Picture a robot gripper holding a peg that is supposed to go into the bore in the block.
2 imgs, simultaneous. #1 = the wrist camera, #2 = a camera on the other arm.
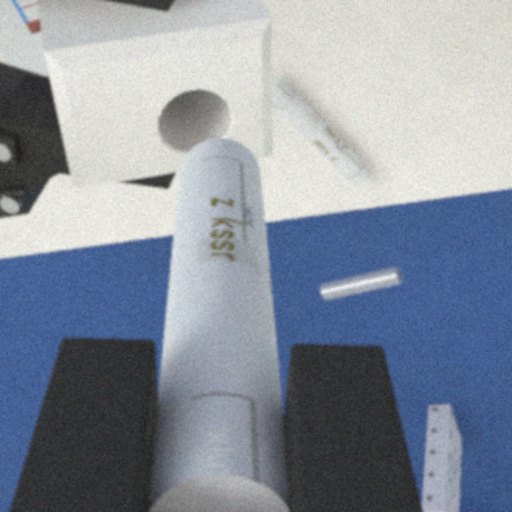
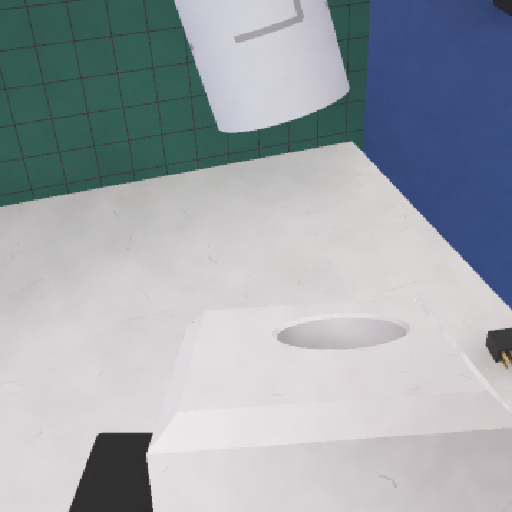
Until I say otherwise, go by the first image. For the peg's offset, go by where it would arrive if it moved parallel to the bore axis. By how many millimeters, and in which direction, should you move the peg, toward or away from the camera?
4.6 mm away from the camera
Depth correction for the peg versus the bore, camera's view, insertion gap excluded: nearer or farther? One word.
farther
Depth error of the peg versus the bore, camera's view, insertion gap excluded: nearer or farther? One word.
nearer
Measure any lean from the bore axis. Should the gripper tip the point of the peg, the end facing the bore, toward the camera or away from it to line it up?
Toward the camera
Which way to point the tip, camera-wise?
Toward the camera.
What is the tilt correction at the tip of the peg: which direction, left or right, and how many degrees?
Left, 7.8°
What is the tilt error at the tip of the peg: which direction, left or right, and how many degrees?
Right, 7.8°
